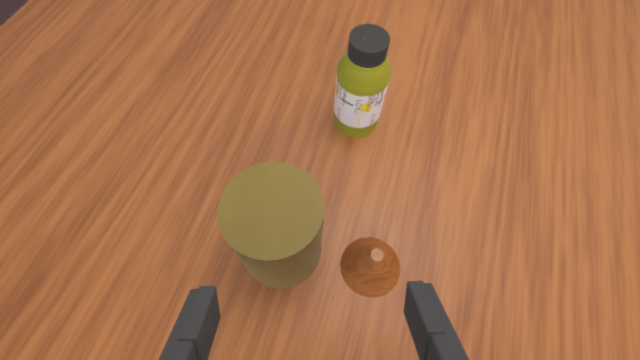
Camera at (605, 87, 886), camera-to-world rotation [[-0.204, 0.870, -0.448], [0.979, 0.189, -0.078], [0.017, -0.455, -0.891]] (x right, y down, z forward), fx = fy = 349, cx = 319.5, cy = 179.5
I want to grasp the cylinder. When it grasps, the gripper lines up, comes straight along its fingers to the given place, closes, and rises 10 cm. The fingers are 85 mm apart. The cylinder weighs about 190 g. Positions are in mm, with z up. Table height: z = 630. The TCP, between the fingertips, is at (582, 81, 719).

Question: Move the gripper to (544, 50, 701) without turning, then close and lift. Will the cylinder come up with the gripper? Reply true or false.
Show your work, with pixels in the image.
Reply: Open fingertips: (196, 223) and (348, 220)
Their height above the table: 71 mm
Way in: clear.
The fingers overlap it by 23 mm from their tips.
Width at the pads: 57 mm
Once gripped, the pads press on it head-on.
Weight: about 190 g
Center of mass: (277, 231)
The pads can hold that.
Answer: true

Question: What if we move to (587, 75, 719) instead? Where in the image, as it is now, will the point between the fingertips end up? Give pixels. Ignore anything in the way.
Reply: (297, 306)

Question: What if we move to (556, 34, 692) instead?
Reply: (241, 242)

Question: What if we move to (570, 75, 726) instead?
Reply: (304, 267)

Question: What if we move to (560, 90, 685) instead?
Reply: (336, 271)
